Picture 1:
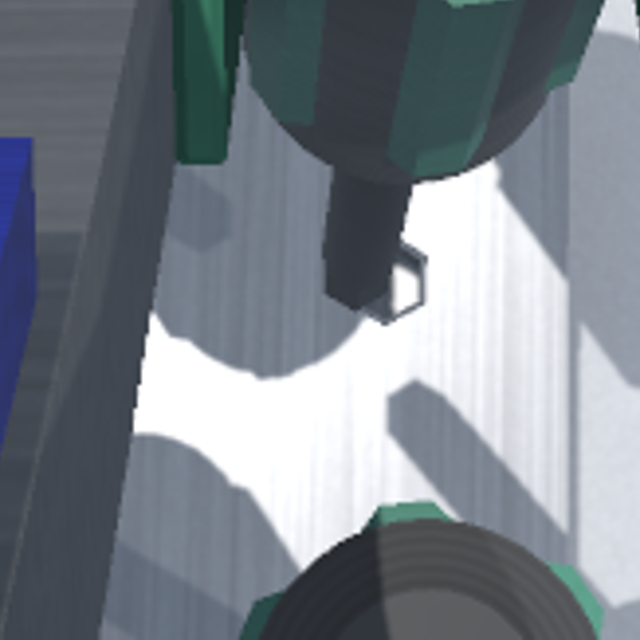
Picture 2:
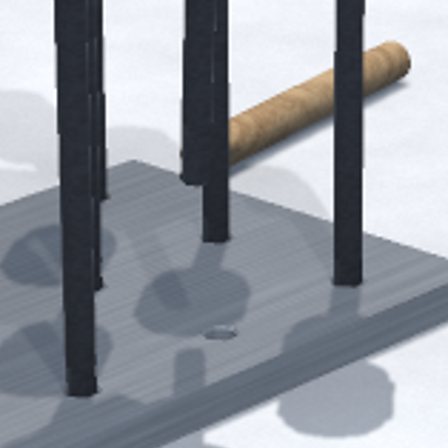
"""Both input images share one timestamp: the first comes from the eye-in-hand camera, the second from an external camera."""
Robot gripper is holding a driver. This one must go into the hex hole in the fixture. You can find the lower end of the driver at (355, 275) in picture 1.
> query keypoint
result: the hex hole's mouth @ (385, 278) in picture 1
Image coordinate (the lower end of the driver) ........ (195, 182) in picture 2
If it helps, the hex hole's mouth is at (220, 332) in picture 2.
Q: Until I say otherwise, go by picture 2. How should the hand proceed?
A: Tilt the driver's top 2.1° left, pivoting on its tip. Twist it 2.1° clockwise, as seen from its top. Shift the driver 3.7 mm right. Then push it straight in.
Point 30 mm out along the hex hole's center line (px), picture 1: (395, 225)
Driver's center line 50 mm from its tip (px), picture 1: (381, 135)
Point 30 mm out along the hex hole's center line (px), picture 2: (218, 156)
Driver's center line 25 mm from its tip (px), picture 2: (199, 28)
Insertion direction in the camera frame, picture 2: [0.00, 0.92, 0.39]
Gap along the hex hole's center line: 25.8 mm
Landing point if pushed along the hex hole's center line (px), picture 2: (197, 333)
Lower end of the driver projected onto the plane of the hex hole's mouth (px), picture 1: (350, 316)
